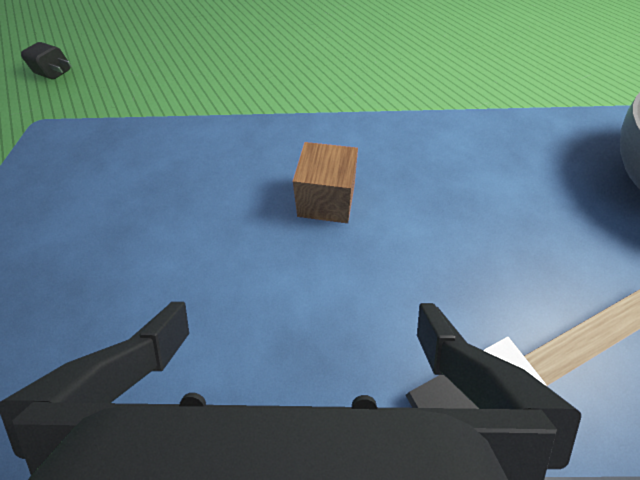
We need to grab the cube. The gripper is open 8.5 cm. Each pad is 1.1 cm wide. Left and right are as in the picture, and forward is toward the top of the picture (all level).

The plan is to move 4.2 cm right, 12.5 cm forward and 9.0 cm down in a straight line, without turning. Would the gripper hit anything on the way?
Yes
